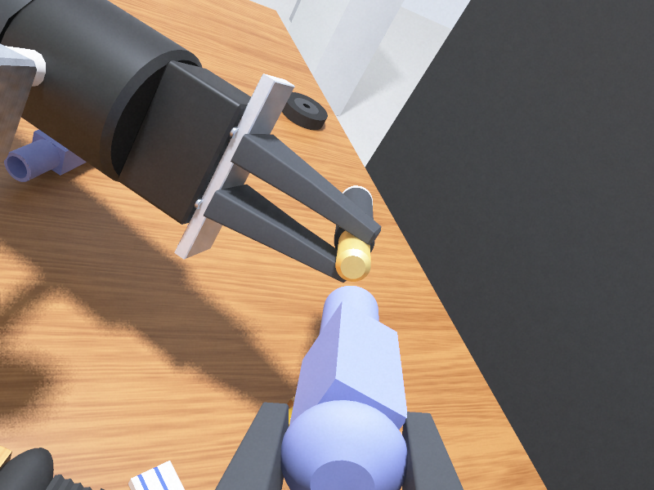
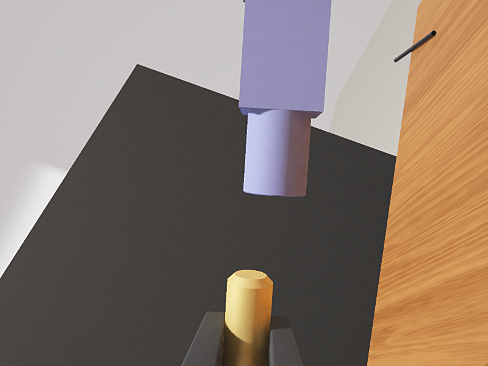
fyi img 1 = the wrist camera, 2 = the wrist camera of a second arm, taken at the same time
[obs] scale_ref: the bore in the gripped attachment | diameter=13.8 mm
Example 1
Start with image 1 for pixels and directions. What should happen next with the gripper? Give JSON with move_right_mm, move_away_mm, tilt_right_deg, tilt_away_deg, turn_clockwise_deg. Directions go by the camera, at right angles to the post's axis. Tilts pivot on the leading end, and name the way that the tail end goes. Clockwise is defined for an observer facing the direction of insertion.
{"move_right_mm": 0.1, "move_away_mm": -6.2, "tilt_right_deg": 0, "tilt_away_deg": 0, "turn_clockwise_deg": 0}
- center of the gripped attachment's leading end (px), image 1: (350, 310)
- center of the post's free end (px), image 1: (353, 267)
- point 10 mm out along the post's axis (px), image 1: (352, 277)
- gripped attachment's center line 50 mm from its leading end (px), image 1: (346, 399)
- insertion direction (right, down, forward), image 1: [0.07, -0.32, 0.95]
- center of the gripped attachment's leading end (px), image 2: (274, 193)
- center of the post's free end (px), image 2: (250, 274)
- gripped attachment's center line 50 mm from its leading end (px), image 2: (285, 23)
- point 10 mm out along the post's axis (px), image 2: (252, 240)
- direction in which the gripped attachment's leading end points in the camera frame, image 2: [-0.06, 1.00, 0.05]
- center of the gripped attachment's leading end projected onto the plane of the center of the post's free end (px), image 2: (269, 273)
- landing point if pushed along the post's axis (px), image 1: (352, 282)
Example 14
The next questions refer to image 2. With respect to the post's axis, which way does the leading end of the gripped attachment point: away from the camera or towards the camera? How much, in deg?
0°
